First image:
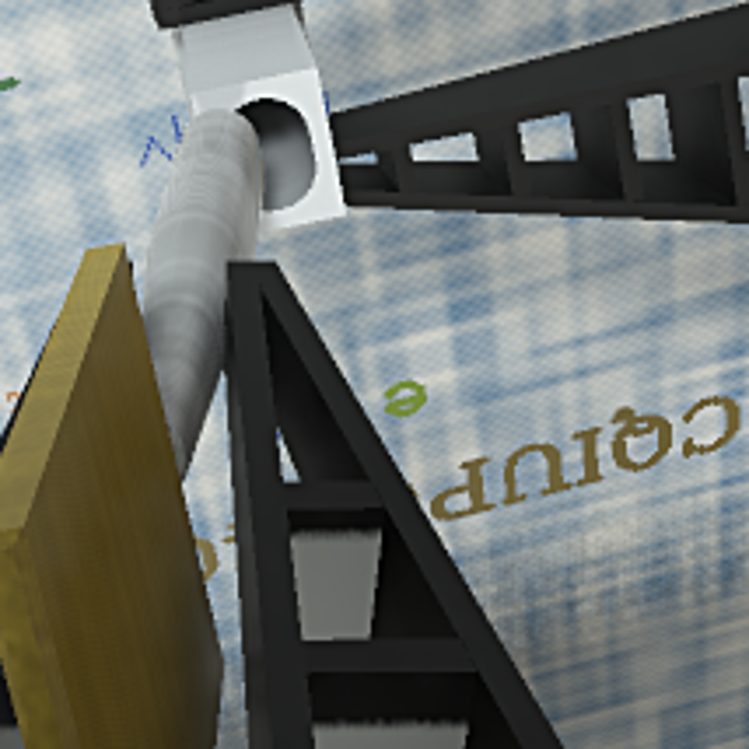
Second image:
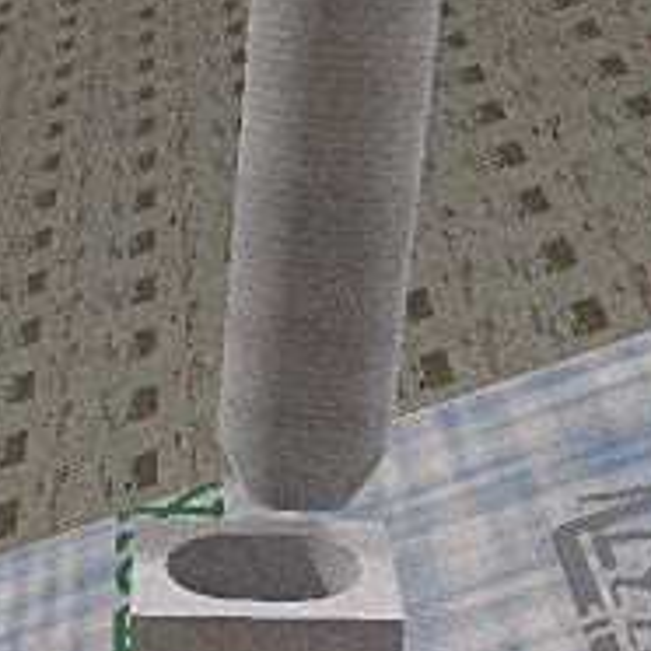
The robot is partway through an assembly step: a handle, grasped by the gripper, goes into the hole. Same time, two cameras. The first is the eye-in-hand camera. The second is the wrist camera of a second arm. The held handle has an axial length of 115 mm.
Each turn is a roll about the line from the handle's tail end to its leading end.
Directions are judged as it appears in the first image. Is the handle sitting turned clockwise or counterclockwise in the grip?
counterclockwise
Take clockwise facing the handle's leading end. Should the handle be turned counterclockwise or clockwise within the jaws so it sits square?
counterclockwise
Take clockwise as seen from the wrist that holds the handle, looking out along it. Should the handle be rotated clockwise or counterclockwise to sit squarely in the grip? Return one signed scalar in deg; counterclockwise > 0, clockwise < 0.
-13.1
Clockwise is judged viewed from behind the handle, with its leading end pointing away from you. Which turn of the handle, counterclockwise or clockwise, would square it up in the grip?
clockwise
